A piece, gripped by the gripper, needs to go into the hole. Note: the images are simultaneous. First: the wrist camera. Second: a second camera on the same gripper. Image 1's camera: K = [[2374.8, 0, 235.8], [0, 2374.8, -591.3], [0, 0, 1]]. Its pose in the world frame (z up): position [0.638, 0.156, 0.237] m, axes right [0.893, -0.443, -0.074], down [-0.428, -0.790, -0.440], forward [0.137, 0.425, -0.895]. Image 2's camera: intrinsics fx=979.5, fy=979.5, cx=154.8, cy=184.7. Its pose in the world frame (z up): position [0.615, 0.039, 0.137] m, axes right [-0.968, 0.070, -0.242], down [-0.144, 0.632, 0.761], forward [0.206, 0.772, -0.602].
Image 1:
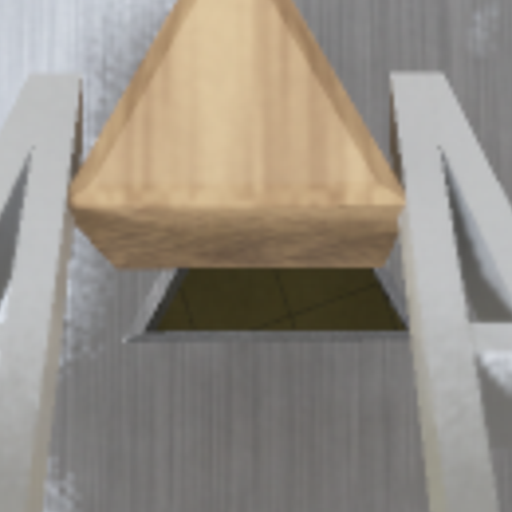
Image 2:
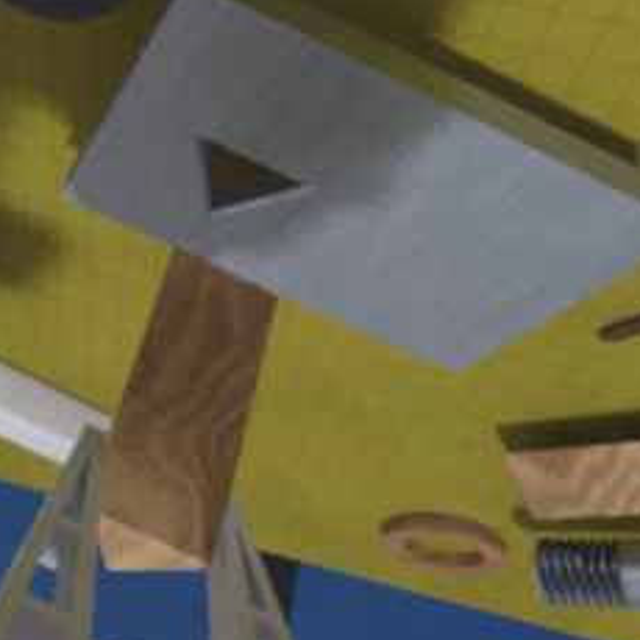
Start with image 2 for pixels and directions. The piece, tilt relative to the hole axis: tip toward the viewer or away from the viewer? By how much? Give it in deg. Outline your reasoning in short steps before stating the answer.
If it were straight, the piece would be seen about 57° from end-on
It's seen about 54° from end-on
Its rear end leans 57 - 54 = 3° toward the viewer, so its tip points away from the viewer
Answer: 3° away
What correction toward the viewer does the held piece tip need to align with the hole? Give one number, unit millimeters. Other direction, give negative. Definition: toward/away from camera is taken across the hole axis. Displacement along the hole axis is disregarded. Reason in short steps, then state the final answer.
Tip at (213, 281), hole at (238, 182)
Gap along the axis ≈ 22.0 mm
Pushed straight in, it lands at (237, 188)
Its miss has a component of 6.4 px away from the viewer
Scale that way ≈ 3.21 px/mm
Offset = 6.4 / 3.21 = 2.0 mm
Answer: 2.0
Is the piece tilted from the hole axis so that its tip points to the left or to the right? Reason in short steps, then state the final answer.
Tip at (213, 281)
50 mm back along its center line: (134, 546)
If it were straight, that would be at (145, 556)
The difference has a component of 12.6 px to the left
At about 6.75 px/mm, that's 12.6 / 6.75 = 1.9 mm
Its rear end leans asin(1.9 / 50) = 2° that way, so its tip points to the right
Answer: right
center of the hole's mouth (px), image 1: (274, 248)
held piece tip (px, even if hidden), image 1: (249, 189)
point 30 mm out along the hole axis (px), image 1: (250, 199)
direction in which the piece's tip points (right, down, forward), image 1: [0.02, 0.41, 0.91]
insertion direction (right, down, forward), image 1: [0.07, 0.44, 0.90]
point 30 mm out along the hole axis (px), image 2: (205, 313)
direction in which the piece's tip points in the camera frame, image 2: [0.27, -0.72, 0.64]
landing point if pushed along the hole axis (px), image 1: (266, 225)
